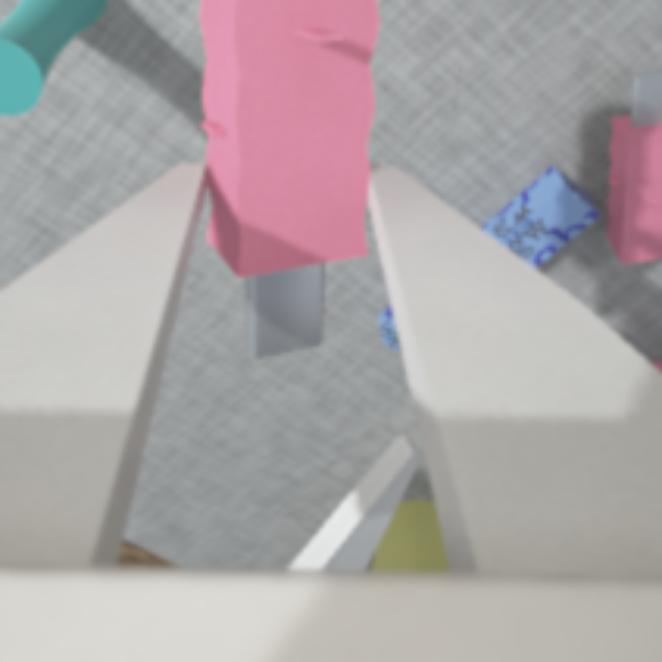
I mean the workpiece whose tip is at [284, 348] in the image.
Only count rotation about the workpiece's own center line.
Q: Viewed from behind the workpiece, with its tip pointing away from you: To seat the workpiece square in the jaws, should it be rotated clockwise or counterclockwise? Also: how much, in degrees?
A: 23° clockwise
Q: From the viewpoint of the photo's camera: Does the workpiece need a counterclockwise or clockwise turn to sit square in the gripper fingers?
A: Clockwise
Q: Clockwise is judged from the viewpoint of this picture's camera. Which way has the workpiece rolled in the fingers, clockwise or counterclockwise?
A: Counterclockwise
